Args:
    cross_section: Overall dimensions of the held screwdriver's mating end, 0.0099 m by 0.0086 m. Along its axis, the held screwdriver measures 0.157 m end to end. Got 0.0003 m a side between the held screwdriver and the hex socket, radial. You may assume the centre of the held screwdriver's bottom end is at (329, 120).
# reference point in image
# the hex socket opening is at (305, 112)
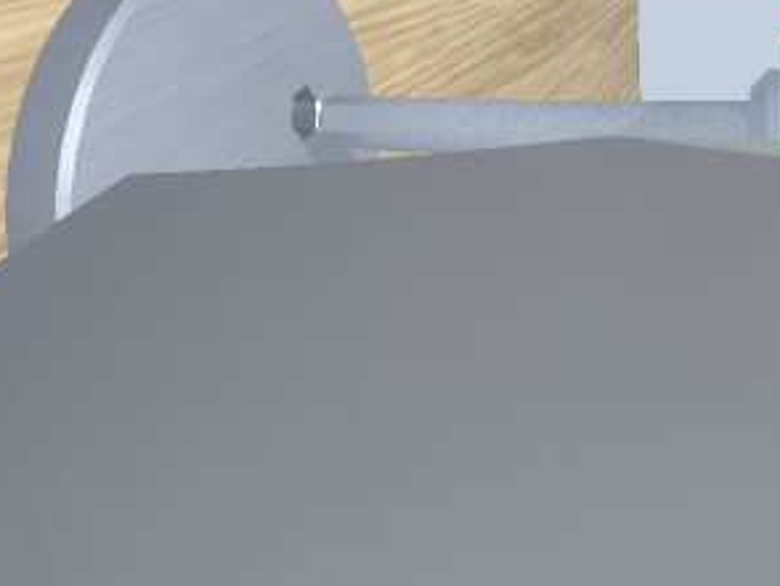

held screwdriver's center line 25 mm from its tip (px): (445, 126)
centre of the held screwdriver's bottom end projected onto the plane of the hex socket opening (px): (304, 118)
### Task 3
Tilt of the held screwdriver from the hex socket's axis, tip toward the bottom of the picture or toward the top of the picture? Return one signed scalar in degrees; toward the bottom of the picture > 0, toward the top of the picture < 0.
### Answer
1
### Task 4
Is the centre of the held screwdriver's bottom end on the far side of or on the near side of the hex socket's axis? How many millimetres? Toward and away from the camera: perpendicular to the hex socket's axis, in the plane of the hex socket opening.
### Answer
near side, 0.5 mm
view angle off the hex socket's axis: 58 degrees
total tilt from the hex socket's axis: 2 degrees
